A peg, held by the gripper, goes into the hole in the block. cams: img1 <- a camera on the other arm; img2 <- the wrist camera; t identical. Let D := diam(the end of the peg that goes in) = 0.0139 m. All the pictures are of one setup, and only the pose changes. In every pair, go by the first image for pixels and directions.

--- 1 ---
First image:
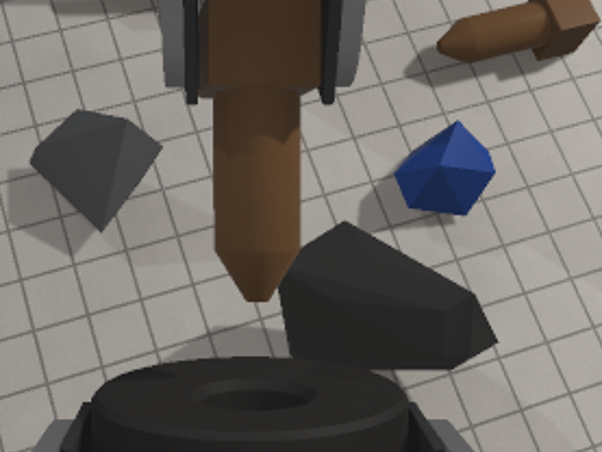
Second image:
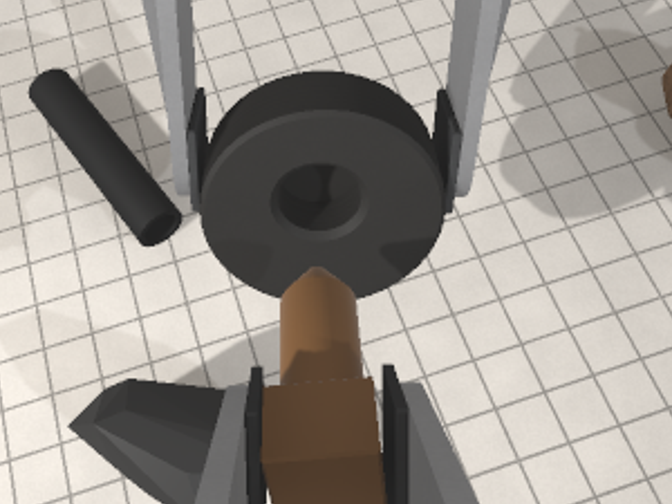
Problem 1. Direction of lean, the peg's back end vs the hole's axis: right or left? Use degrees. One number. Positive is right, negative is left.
0.0
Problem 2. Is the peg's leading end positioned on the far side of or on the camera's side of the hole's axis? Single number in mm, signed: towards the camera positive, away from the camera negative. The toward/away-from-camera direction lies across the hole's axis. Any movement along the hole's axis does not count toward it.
-6.7
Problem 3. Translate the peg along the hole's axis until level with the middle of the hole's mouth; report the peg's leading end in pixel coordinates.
[257, 383]

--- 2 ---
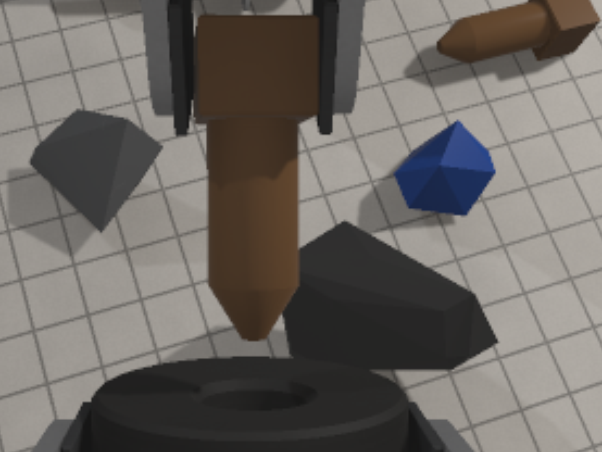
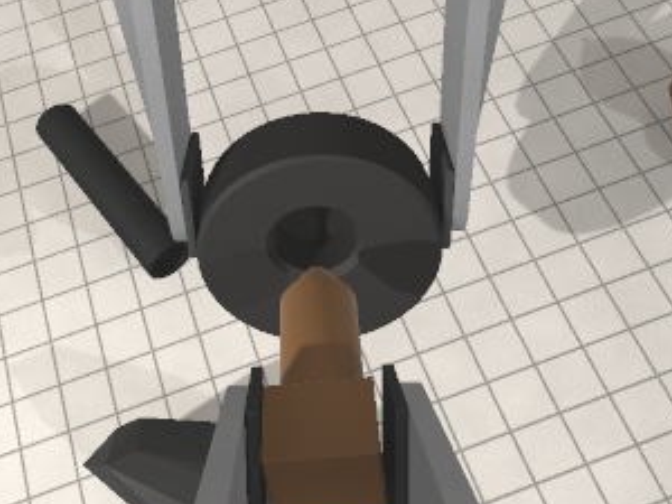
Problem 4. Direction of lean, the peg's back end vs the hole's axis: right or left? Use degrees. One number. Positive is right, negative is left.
0.0
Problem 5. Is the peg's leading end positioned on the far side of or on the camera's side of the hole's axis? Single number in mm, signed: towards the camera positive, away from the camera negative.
0.0
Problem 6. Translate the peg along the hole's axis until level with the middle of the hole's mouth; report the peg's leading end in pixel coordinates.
[254, 393]

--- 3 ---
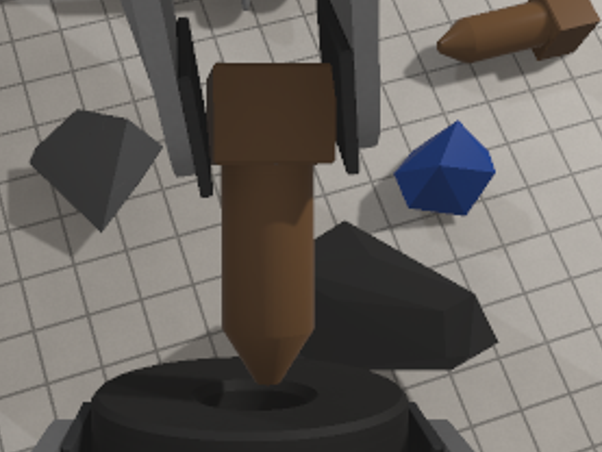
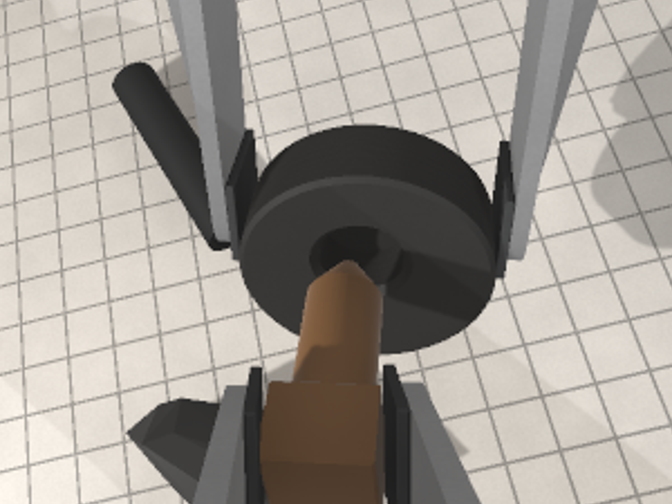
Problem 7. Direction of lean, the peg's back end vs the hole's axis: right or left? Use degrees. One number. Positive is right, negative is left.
0.0
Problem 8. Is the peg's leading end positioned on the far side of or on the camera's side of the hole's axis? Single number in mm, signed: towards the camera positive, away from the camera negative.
0.6
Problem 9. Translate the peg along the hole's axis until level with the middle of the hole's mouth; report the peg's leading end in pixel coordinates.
[267, 394]
